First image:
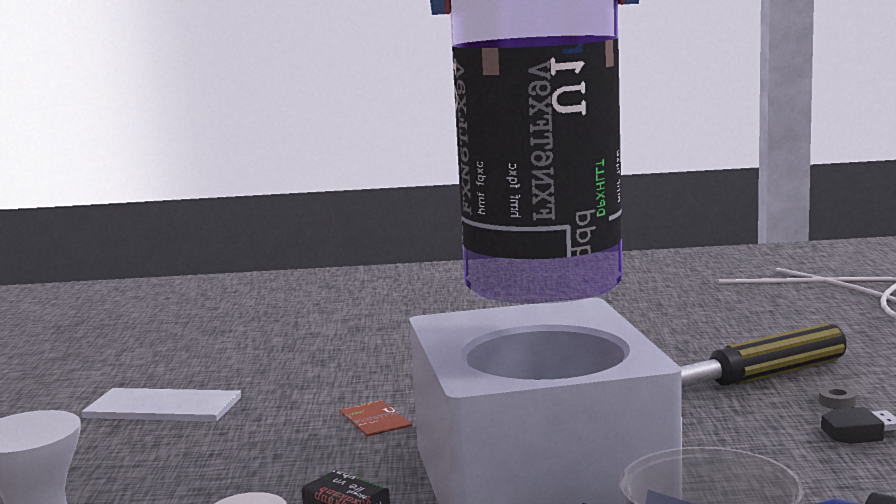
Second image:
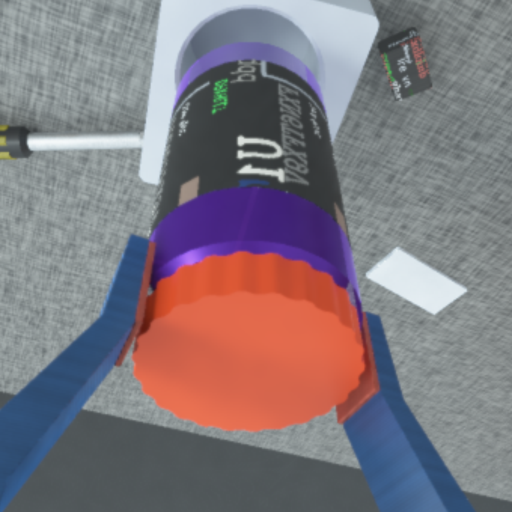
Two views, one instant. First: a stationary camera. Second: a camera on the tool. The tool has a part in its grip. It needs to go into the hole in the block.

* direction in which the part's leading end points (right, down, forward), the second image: [0.00, -0.71, 0.70]
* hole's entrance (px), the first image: (544, 350)
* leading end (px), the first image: (543, 282)
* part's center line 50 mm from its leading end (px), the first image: (538, 147)
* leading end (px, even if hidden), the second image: (249, 114)
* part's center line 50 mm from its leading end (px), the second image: (248, 192)
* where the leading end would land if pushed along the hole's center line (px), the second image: (249, 83)

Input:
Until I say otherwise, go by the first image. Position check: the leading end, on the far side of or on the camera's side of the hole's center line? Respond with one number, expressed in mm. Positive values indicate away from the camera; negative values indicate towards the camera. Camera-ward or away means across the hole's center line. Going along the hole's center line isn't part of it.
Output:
+0.1
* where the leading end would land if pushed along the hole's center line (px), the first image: (545, 350)
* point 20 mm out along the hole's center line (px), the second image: (249, 107)
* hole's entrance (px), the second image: (249, 83)
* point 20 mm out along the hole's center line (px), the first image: (543, 298)
